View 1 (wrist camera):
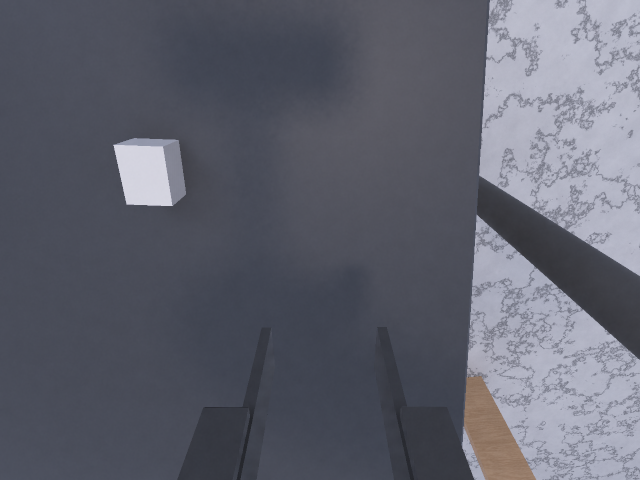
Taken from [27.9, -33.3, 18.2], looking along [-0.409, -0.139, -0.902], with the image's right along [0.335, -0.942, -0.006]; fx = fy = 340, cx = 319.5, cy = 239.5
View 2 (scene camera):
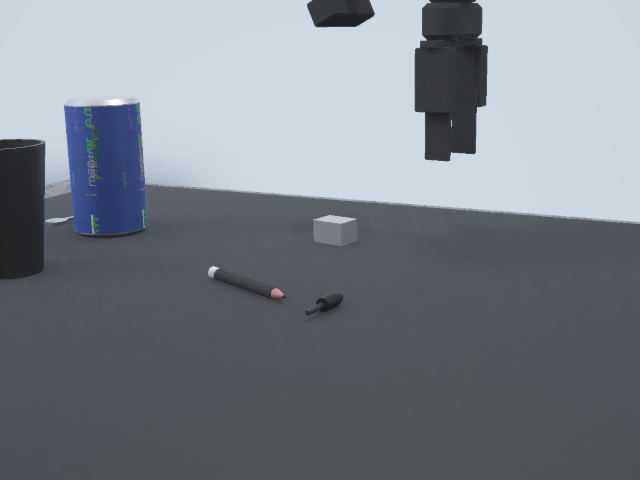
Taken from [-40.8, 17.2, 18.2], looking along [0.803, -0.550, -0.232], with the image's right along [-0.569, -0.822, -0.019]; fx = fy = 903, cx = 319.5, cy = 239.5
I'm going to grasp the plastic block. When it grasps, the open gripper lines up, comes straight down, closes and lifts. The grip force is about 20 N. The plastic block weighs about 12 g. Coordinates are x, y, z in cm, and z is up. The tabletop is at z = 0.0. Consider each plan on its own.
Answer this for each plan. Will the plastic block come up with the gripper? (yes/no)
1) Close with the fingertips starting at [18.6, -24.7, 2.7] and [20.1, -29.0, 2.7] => no
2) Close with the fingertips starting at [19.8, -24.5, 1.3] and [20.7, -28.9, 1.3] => yes
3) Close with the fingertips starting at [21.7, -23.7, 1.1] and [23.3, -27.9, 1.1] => yes
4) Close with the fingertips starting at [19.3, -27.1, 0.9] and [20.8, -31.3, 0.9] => no
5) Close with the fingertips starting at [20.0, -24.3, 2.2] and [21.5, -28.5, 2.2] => no
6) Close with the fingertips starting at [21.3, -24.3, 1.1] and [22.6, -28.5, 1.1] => yes
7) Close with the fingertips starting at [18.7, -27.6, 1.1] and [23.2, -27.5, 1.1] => yes
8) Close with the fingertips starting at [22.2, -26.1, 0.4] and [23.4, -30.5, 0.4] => no
